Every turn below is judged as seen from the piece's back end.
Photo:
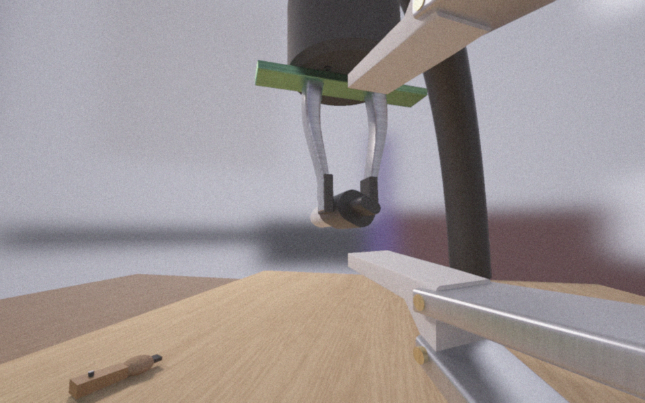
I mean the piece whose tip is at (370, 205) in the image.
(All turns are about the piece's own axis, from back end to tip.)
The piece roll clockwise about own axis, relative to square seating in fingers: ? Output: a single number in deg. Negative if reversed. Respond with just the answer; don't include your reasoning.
-28
